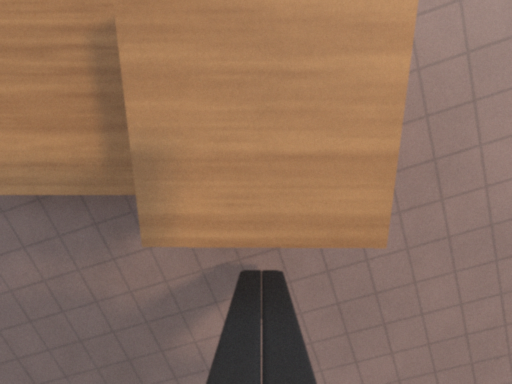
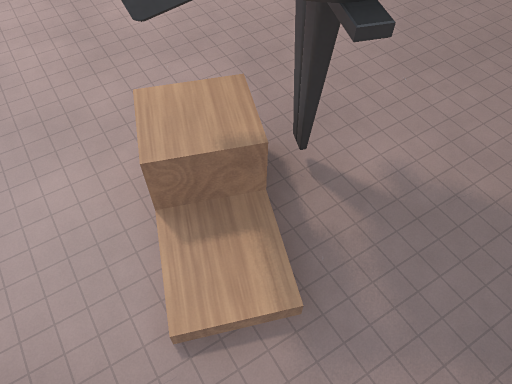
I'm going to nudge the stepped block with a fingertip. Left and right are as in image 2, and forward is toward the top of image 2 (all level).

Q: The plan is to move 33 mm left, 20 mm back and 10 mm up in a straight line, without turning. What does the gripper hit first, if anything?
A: The stepped block
